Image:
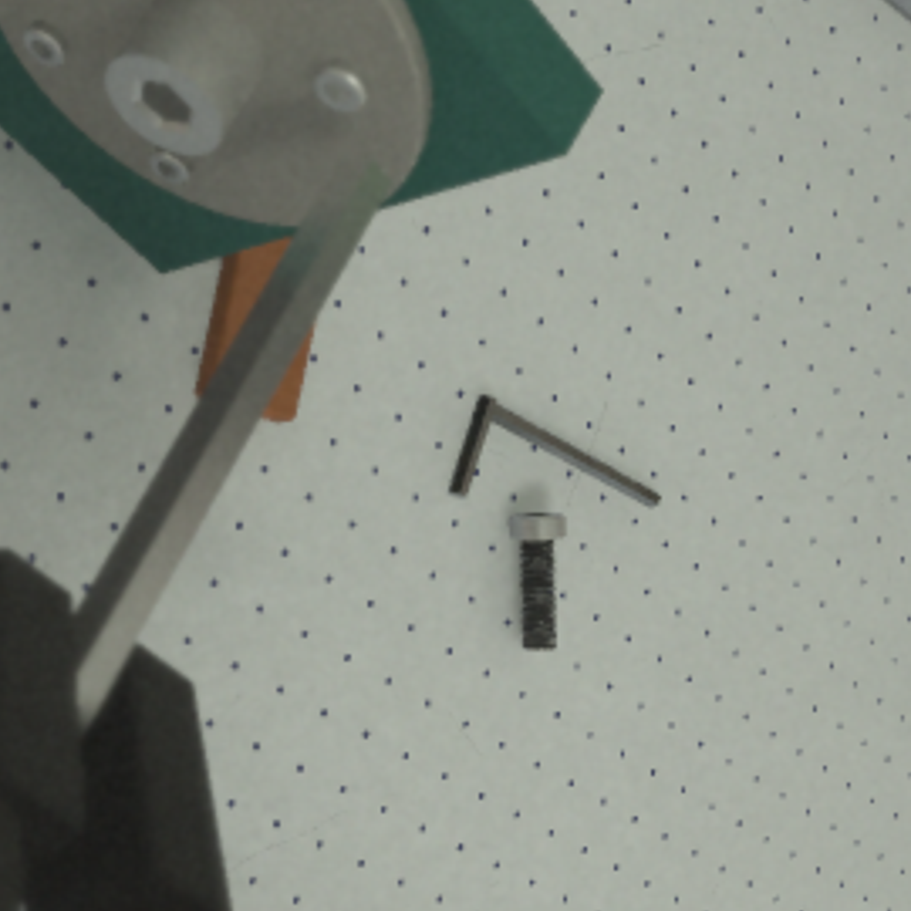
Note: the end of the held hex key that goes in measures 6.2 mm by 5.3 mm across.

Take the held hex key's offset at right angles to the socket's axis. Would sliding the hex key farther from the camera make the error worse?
No

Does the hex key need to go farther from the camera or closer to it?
Farther from the camera, by 10.9 mm.

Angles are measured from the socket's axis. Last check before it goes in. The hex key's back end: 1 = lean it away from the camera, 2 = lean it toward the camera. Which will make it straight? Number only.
1

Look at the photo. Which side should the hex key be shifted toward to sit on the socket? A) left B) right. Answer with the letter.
A
